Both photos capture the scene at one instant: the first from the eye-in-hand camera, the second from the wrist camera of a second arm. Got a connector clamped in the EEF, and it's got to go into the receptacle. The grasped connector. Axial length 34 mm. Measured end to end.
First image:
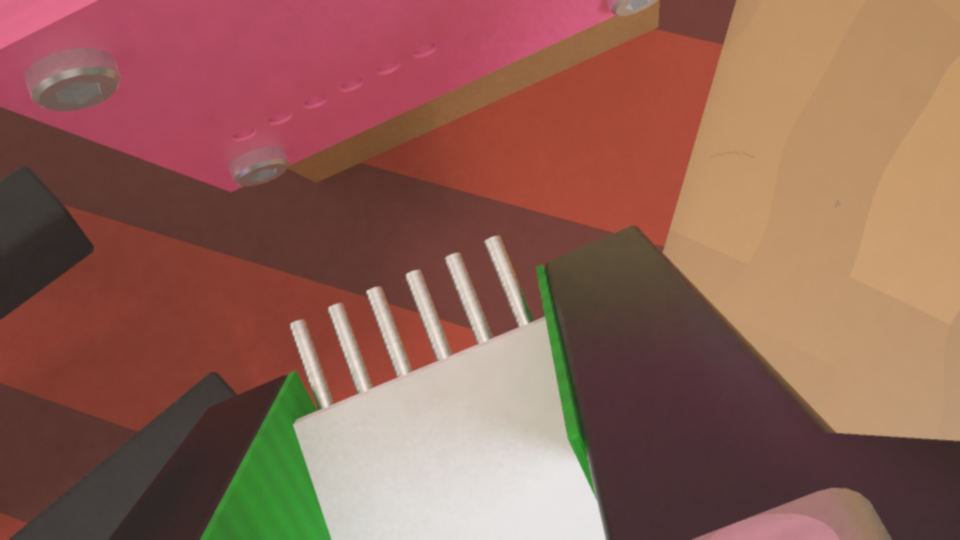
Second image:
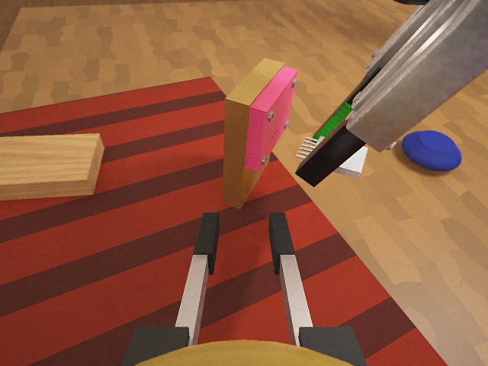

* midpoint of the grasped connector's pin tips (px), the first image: (393, 281)
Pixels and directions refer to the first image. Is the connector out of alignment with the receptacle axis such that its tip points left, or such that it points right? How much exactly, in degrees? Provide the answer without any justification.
1° right
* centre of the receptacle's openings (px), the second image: (271, 139)
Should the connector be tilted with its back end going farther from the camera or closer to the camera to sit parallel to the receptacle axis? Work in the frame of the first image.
farther
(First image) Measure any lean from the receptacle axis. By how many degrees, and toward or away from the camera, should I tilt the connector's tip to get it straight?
4 degrees, toward the camera.
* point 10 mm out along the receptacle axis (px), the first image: (375, 198)
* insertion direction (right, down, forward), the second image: [-0.91, -0.34, 0.24]
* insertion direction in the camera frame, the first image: [-0.38, -0.92, 0.14]
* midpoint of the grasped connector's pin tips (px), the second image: (300, 146)
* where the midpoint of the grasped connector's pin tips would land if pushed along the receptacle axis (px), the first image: (317, 89)
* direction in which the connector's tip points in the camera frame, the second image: [-0.91, -0.29, 0.30]
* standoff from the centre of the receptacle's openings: 1.75 cm
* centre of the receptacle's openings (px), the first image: (333, 93)
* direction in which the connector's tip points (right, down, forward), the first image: [-0.36, -0.91, 0.21]
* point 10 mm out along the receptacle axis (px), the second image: (287, 144)
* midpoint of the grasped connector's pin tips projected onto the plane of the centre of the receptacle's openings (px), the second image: (271, 136)
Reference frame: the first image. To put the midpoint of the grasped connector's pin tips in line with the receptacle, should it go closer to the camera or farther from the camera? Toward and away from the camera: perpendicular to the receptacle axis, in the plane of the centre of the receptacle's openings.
farther
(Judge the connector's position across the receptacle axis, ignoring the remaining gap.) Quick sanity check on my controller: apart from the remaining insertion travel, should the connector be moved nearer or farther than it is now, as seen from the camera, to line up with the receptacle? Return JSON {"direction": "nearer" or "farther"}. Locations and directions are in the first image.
{"direction": "farther"}
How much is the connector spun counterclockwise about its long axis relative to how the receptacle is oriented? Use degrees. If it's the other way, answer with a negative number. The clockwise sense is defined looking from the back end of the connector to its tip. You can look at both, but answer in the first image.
0
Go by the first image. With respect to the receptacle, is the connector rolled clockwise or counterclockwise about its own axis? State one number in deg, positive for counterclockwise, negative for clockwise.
0
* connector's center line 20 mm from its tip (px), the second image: (336, 155)
